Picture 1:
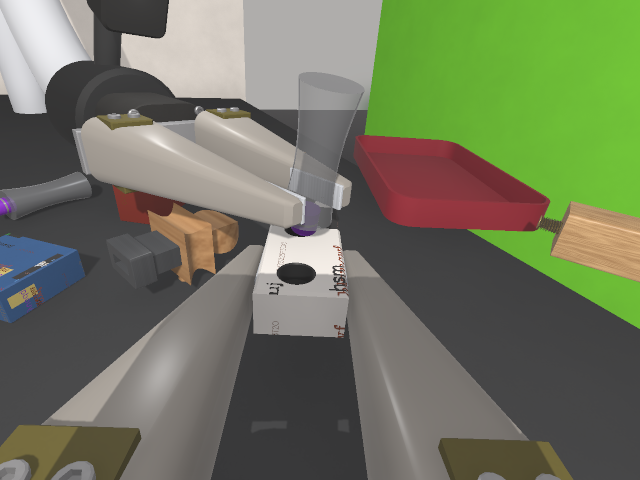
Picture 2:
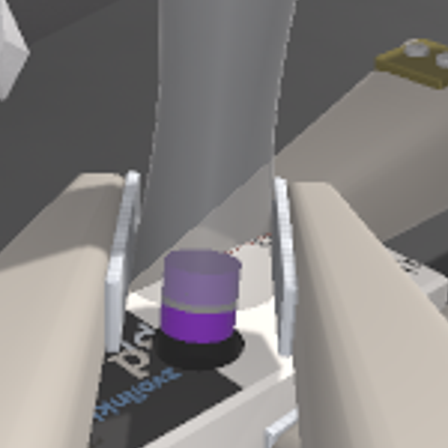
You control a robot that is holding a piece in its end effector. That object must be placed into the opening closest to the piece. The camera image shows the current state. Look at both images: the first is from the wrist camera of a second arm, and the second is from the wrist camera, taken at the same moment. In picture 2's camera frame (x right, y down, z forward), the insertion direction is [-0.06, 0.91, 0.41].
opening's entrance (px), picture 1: [300, 229]
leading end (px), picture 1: [303, 228]
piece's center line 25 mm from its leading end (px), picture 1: [315, 169]
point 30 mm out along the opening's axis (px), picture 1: [304, 151]
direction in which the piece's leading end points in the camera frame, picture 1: [-0.18, 0.77, 0.61]
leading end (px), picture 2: [196, 328]
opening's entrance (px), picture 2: [197, 342]
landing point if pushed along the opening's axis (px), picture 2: [196, 335]
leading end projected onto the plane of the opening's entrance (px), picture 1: [303, 230]
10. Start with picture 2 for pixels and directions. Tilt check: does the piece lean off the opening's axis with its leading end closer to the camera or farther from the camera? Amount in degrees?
11 degrees closer
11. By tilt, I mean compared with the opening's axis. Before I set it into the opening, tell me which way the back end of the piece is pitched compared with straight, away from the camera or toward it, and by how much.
Away from the camera by 11°
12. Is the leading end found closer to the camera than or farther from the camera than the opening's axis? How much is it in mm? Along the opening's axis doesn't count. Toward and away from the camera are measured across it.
1.6 mm farther
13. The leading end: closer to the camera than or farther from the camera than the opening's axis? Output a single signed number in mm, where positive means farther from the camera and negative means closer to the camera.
+1.6
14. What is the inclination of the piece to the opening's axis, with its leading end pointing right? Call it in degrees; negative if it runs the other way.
-3
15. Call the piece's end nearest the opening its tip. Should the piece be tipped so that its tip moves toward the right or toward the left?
Its tip should move toward the right.
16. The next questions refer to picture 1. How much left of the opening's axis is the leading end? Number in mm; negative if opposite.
-1.3
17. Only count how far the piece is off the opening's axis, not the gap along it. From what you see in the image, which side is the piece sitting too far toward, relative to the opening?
The right
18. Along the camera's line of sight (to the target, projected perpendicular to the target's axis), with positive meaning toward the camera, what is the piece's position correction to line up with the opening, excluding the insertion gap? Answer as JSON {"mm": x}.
{"mm": -1.0}
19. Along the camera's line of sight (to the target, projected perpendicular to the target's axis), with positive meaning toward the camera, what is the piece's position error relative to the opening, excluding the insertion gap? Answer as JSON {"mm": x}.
{"mm": 1.0}
